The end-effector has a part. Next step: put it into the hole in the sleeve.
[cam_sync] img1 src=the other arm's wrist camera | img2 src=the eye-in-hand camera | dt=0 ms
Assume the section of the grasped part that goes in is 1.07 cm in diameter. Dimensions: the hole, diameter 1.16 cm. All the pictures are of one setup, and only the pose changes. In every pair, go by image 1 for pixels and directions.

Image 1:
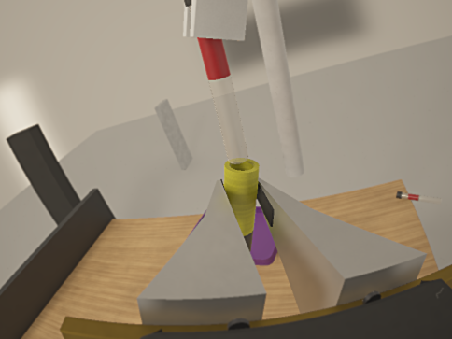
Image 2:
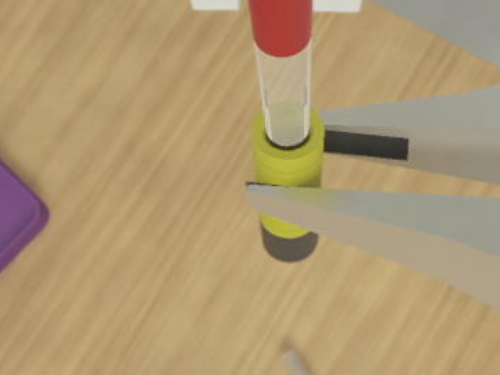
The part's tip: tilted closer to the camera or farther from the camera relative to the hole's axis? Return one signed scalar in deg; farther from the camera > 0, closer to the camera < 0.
5

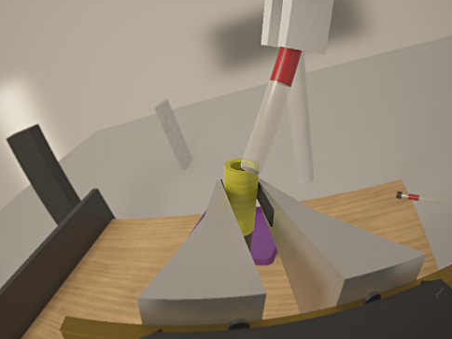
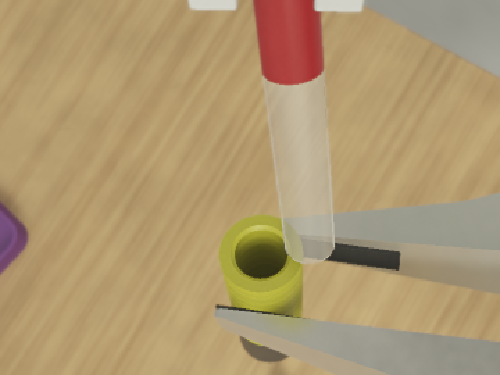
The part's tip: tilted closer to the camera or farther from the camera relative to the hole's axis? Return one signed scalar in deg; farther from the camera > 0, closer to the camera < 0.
-13
